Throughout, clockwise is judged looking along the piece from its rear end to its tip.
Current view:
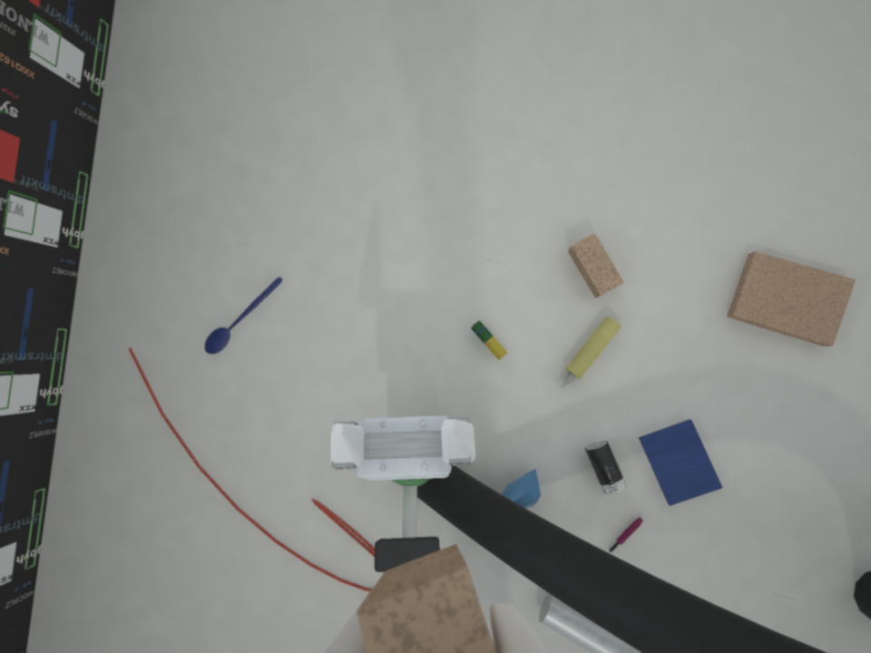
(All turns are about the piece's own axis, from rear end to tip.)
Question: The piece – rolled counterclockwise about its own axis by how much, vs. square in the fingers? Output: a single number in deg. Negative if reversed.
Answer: +19
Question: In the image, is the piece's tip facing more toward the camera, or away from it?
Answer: away
